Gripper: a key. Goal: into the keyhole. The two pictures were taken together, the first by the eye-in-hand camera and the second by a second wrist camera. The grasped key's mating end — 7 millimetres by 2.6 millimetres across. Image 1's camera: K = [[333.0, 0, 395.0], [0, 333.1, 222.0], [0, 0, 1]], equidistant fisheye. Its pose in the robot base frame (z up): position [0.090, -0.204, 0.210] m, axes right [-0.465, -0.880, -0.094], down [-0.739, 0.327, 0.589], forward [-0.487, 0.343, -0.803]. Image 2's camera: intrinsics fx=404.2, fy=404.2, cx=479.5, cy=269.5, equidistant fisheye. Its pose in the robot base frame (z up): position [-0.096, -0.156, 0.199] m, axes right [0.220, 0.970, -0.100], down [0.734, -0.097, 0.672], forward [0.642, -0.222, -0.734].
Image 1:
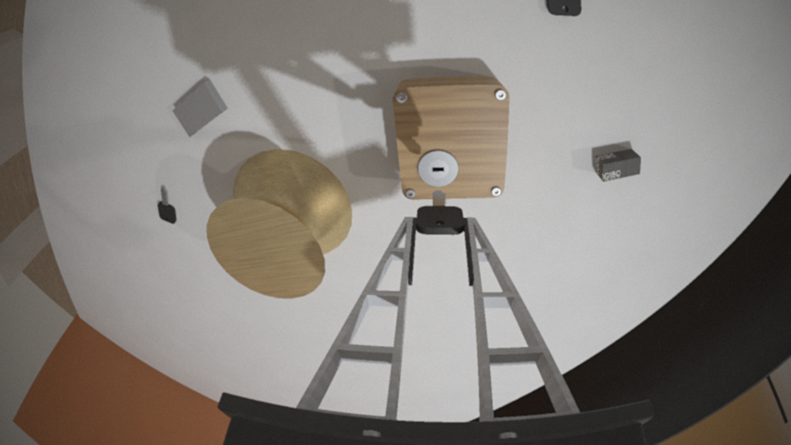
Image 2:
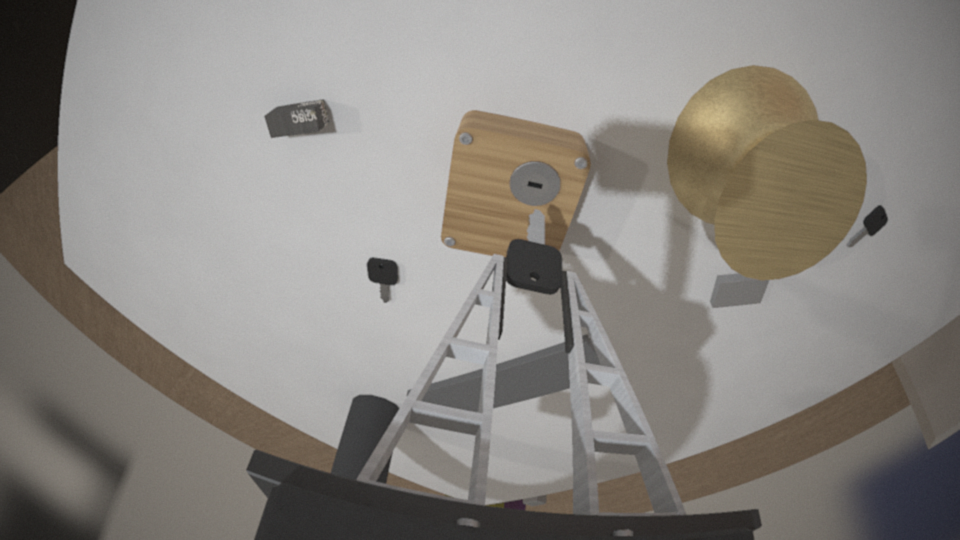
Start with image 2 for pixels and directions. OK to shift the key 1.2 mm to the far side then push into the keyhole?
Not yet. Swing the key's rear end 2° right and 7° to the near side, pivoting on its tip. Turn it 2° counterclockwise, as seen from its rear end. Then make that move, and guide it straight in.
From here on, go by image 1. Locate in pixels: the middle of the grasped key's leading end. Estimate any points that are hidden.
(439, 192)
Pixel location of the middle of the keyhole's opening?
(438, 169)
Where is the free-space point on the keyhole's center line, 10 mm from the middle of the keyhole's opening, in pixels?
(438, 177)
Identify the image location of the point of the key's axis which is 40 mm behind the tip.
(440, 228)
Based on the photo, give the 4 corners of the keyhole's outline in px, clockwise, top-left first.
(432, 167), (444, 167), (444, 171), (432, 171)
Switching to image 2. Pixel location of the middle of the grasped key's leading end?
(536, 211)
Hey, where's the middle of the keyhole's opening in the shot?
(535, 185)
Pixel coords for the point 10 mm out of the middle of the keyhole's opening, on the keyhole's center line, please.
(535, 195)
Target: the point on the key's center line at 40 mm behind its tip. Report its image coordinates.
(533, 283)
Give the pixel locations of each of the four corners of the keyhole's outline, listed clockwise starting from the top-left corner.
(528, 180), (543, 184), (541, 189), (527, 186)
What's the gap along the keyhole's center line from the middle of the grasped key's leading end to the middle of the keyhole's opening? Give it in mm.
25.4 mm
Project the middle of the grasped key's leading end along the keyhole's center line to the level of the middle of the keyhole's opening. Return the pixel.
(535, 182)
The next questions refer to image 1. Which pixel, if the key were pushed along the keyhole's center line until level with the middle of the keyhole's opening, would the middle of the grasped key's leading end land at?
(438, 171)
